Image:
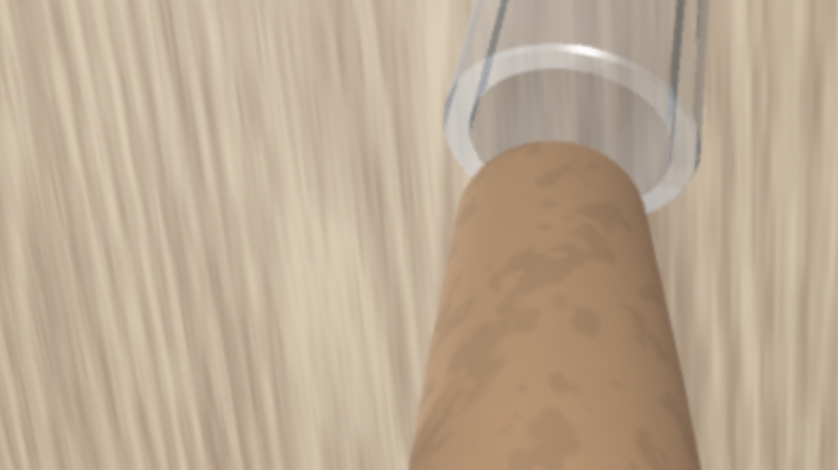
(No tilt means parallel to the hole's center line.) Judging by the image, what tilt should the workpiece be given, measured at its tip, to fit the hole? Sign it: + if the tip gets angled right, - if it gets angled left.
6°
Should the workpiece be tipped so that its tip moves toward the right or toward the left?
Its tip should move toward the right.
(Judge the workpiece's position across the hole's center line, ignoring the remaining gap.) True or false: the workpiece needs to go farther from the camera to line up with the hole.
True
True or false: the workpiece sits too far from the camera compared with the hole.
False
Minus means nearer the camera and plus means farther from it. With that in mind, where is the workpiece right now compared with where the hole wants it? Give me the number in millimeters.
-1.5 mm
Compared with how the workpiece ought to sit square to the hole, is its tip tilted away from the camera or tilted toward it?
Away from the camera
